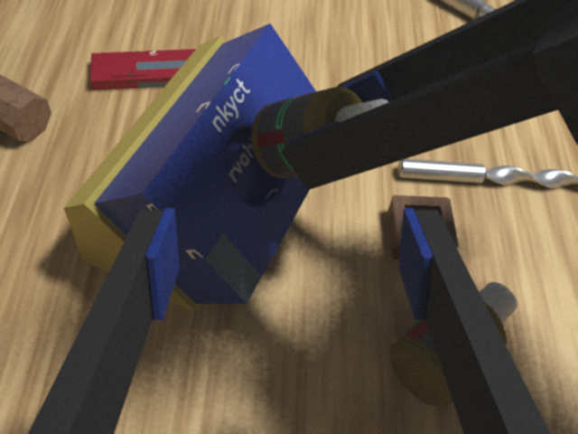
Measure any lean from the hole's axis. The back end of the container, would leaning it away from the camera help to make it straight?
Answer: Yes
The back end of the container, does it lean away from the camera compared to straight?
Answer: No
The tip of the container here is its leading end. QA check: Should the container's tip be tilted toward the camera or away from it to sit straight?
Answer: The tip should be tilted 5° toward the camera.
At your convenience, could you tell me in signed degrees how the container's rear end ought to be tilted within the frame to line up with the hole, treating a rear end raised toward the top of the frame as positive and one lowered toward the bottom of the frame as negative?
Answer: +2°
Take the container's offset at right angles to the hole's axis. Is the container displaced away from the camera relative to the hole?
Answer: Yes
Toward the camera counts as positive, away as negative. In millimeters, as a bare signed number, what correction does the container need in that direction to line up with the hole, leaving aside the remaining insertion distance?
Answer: 4.8
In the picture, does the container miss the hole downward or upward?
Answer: It misses upward in the picture.
